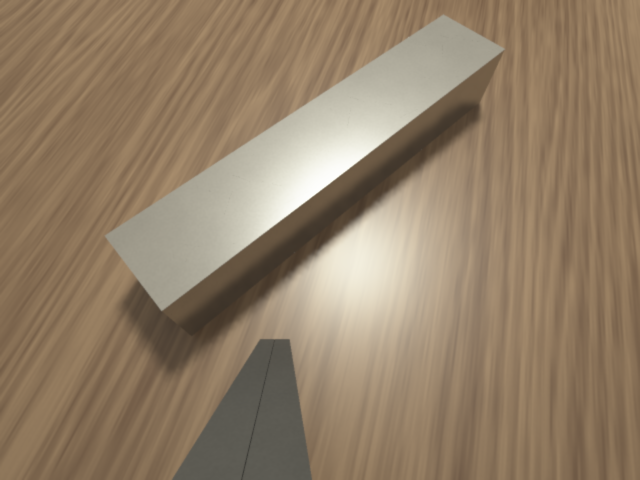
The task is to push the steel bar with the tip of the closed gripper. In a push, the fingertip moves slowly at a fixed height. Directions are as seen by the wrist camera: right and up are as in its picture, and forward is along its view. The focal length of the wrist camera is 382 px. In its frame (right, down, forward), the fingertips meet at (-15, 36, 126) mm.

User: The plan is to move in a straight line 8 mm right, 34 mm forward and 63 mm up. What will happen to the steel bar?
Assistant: It slides, and turns clockwise by about 15° (seen from above).
